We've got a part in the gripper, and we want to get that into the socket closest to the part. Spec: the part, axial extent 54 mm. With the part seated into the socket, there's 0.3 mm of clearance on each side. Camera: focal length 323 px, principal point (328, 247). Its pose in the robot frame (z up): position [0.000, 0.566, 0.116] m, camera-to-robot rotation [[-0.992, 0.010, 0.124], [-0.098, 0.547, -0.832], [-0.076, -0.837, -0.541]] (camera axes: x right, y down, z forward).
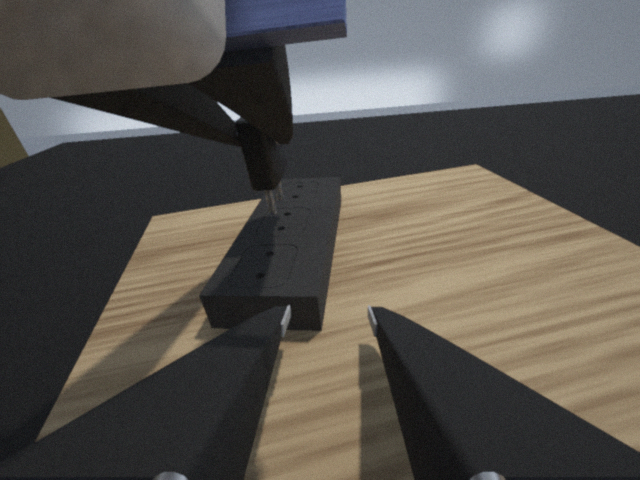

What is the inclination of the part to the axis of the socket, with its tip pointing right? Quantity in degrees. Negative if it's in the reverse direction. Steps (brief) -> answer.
Tip at (277, 206)
30 mm back along its center line: (266, 158)
If it were straight, that would be at (268, 157)
The difference has a component of 1.6 px left
At about 1.8 px/mm, that's 1.6 / 1.8 = 0.9 mm
Its back end leans asin(0.9 / 30) = 2° that way, so its tip points right
=> +2
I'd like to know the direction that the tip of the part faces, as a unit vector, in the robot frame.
[-0.02, -0.03, -1.00]
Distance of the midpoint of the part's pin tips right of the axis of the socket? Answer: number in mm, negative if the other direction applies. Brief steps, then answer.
Tip at (277, 206), socket at (284, 220)
Gap along the axis ≈ 11.0 mm
Pushed straight in, it lands at (279, 221)
Its miss has a component of 4.5 px left
Scale that way ≈ 1.6 px/mm
Offset = 4.5 / 1.6 = 2.8 mm
=> -2.8
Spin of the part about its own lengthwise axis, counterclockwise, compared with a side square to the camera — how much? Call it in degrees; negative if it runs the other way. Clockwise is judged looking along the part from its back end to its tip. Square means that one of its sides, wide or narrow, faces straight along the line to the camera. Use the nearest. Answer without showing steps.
-18
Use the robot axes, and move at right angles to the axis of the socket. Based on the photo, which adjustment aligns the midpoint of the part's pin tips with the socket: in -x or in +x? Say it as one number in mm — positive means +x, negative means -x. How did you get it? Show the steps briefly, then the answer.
Move right ≈ 2.8 mm, along [-0.96, -0.30, 0.00]
Move away from the camera ≈ 0.3 mm, along [0.30, -0.96, 0.00]
x: 2.8 × -0.96 + 0.3 × 0.3 = -2.6 mm
=> -2.6
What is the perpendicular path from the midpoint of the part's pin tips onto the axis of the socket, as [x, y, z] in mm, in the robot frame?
[-2.6, -1.1, 0.0]
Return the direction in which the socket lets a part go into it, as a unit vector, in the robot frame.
[0.00, 0.00, -1.00]
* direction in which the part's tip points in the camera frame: [0.10, 0.82, 0.56]
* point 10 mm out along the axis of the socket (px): (281, 206)
